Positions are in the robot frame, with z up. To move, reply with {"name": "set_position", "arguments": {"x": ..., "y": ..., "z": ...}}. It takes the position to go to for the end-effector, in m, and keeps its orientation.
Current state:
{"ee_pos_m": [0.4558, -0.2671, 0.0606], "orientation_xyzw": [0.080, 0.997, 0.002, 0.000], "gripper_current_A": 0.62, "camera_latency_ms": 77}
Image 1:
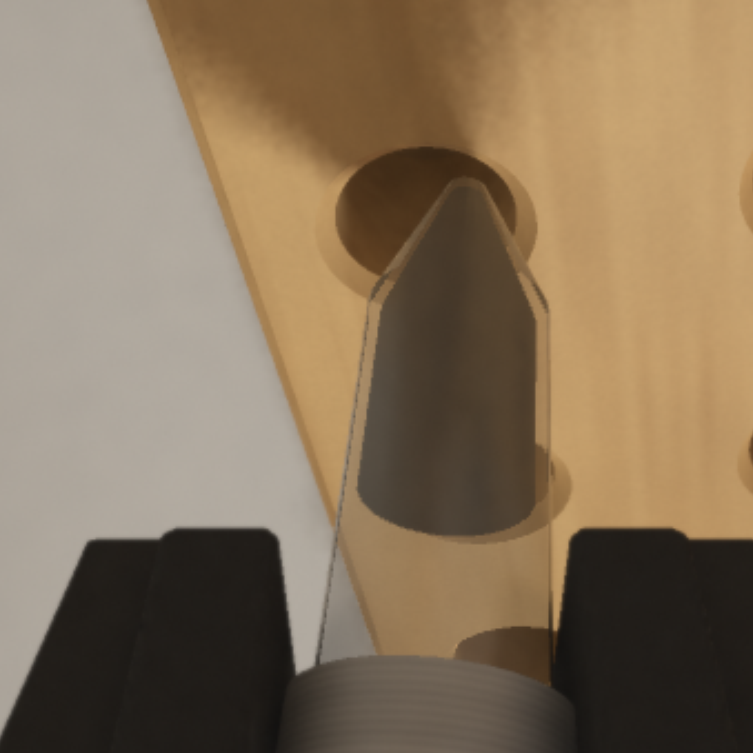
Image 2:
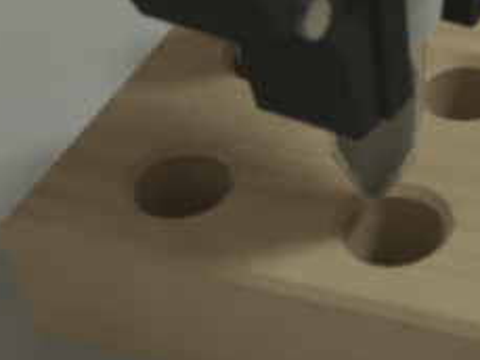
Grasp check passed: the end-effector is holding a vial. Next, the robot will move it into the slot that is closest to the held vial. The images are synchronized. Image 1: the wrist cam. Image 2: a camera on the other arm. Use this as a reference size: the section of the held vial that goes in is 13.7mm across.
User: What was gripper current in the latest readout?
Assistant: 0.62 A
